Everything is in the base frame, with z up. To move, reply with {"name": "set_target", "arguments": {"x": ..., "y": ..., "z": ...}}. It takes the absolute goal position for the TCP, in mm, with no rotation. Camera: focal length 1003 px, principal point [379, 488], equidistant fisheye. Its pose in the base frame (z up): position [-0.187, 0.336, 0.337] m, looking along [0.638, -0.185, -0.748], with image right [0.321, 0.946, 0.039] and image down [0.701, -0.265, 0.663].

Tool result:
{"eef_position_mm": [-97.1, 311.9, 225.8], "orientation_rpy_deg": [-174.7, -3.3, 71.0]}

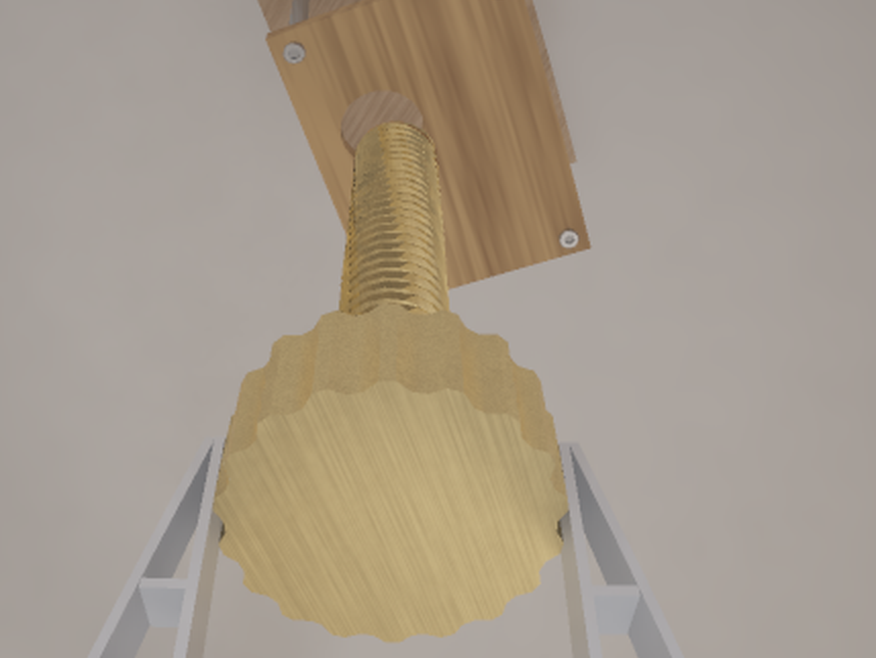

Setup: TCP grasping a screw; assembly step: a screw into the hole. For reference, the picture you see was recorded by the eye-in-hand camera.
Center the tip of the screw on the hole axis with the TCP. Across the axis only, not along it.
{"name": "set_target", "arguments": {"x": -98.3, "y": 309.6, "z": 225.8}}
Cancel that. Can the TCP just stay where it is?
{"name": "set_target", "arguments": {"x": -97.1, "y": 311.9, "z": 225.8}}
